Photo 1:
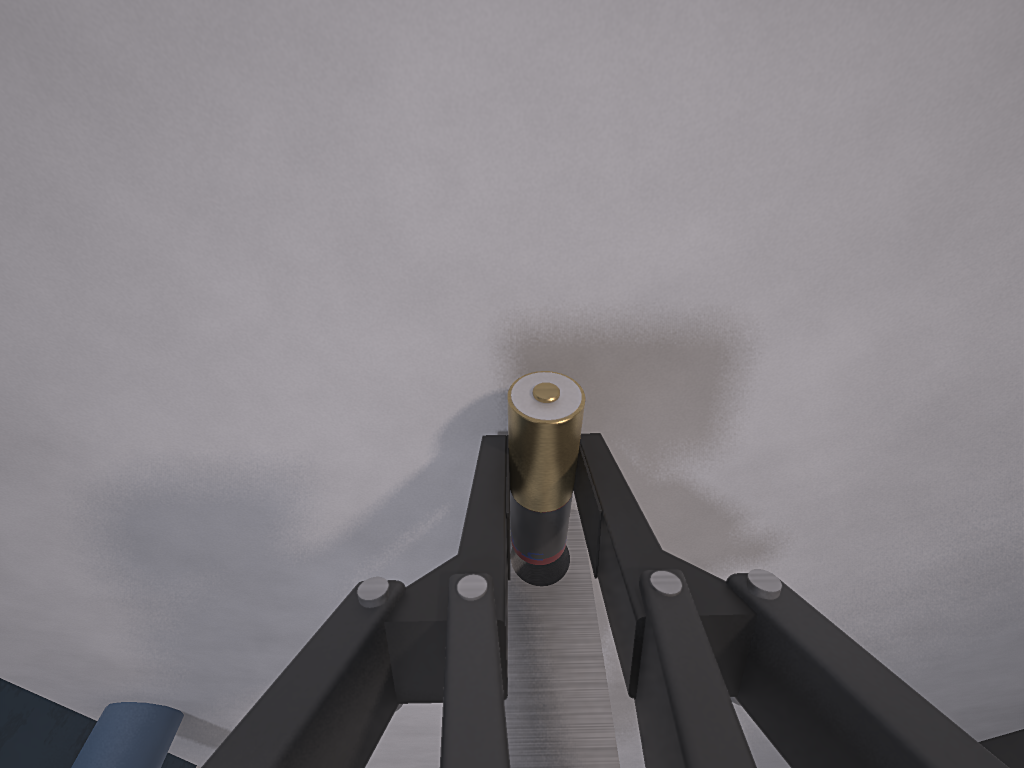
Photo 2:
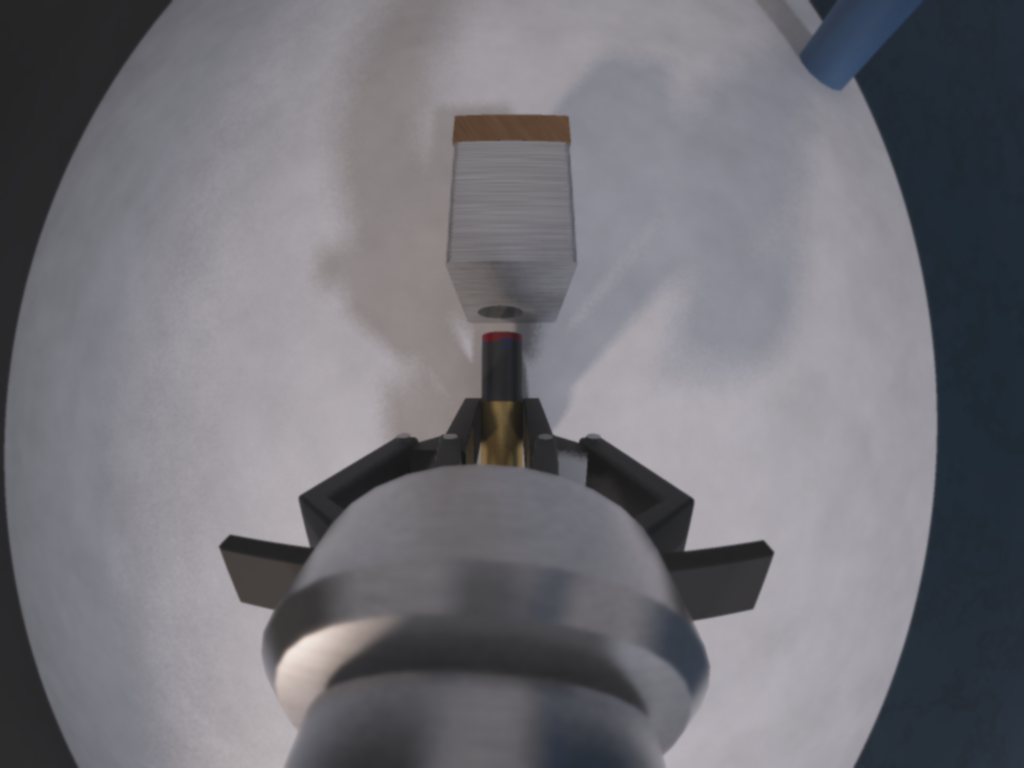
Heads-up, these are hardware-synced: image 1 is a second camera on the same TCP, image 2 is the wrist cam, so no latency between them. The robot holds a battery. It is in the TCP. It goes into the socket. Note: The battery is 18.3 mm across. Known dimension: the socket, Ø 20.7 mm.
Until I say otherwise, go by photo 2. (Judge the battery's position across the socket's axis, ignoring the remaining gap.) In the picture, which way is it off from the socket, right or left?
right
